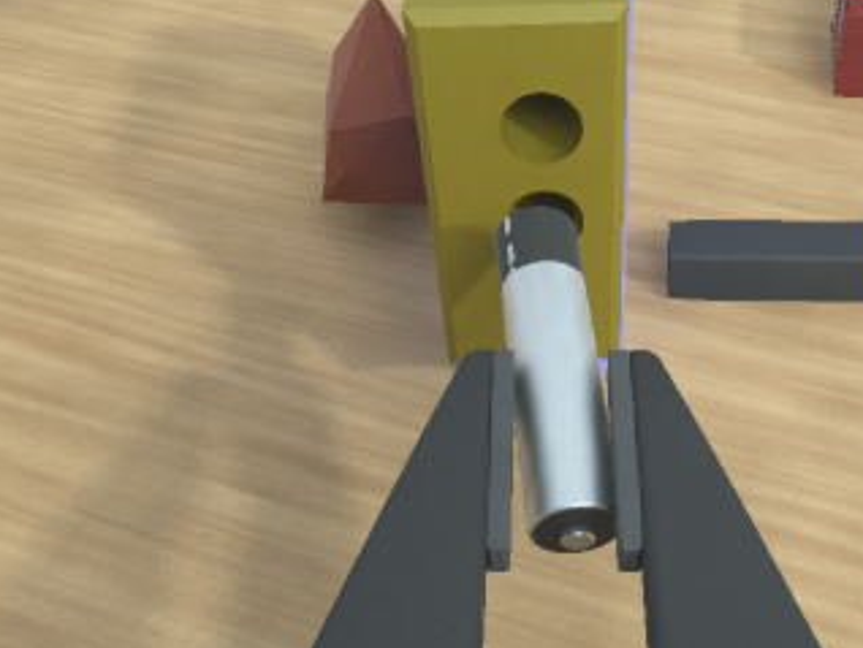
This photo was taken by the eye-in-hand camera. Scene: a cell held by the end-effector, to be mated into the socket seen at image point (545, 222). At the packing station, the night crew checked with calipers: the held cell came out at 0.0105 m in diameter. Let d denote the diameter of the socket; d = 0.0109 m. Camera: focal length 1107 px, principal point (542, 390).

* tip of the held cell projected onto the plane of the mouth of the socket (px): (535, 184)
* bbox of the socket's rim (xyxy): [506, 191, 583, 252]
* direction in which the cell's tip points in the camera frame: [-0.10, -0.80, 0.59]
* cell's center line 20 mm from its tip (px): (552, 354)
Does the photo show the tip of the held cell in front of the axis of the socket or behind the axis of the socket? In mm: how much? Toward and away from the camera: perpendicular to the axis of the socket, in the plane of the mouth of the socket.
6.4 mm in front
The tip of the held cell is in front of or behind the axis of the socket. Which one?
in front
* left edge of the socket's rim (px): (506, 222)
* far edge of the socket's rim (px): (544, 252)
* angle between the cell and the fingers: 9°
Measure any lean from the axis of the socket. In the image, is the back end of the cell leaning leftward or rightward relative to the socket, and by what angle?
Rightward, 6°
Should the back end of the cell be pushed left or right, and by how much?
Left, 6°
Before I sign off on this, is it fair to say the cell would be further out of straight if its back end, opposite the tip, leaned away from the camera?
Yes
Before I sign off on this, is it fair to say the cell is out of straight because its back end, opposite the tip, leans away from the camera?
Yes
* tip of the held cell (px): (535, 233)
